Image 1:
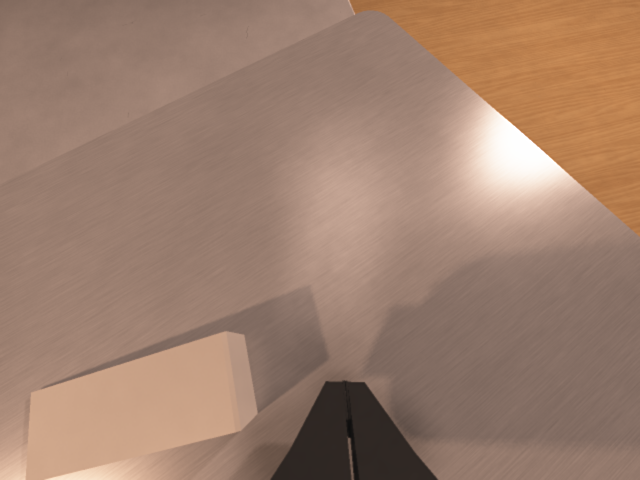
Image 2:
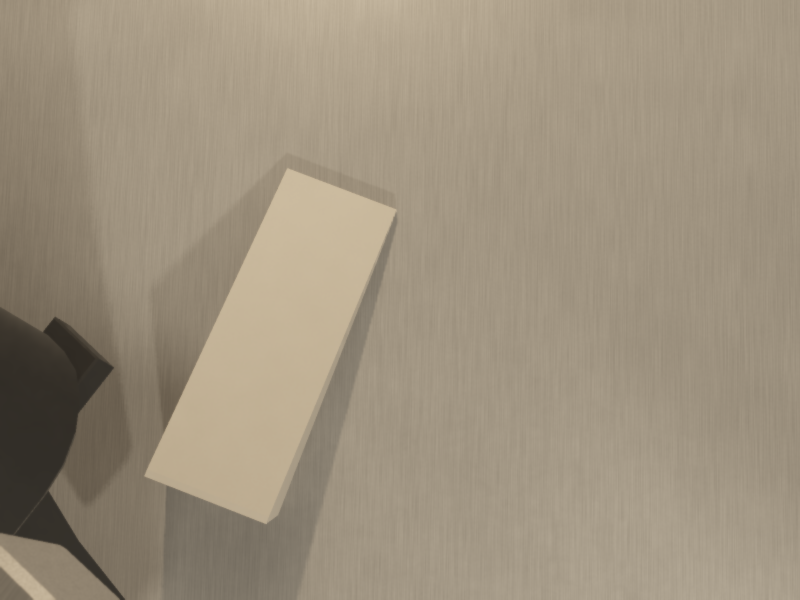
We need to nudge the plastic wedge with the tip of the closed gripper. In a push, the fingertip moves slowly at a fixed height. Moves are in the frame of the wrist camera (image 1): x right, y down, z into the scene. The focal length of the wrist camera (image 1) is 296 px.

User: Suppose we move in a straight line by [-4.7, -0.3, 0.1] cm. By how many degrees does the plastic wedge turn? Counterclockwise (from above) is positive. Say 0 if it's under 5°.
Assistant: 0

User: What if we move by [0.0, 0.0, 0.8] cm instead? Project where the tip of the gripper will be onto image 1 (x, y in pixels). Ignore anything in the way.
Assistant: [343, 379]

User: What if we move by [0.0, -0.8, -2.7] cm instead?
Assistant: [352, 409]

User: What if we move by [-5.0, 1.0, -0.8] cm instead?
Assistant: [210, 426]

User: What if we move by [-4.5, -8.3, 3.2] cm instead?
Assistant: [248, 191]

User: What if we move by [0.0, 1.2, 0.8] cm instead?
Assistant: [342, 406]
